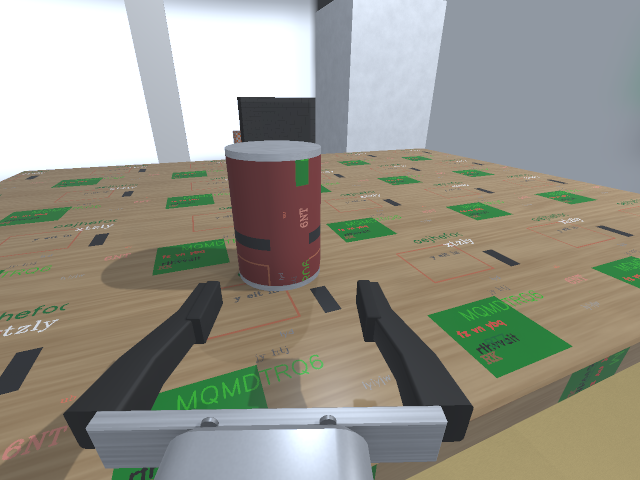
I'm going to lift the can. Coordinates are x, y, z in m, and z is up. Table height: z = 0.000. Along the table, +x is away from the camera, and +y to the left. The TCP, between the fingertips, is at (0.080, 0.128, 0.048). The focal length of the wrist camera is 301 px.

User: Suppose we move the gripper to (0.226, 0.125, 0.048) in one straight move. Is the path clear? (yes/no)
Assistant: no

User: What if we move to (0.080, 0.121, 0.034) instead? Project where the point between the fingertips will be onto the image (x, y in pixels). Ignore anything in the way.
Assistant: (303, 313)

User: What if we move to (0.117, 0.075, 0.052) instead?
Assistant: (376, 254)

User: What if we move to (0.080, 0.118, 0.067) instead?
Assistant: (309, 262)

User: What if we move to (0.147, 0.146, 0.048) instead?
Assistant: (273, 240)

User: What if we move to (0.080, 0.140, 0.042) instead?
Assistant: (269, 301)

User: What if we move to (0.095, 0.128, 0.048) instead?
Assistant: (291, 277)

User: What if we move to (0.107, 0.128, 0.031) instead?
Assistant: (294, 289)

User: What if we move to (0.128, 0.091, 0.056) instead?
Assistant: (350, 241)
